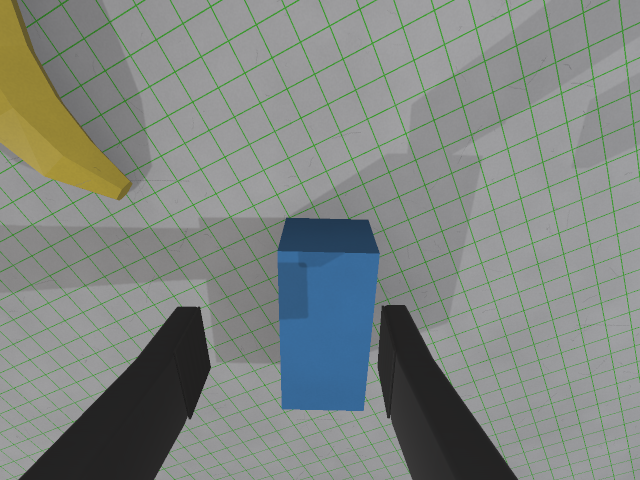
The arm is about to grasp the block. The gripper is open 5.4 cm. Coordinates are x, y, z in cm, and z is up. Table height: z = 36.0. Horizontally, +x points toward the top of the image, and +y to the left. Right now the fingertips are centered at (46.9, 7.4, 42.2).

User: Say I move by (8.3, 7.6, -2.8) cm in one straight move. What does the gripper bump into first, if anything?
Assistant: Nothing
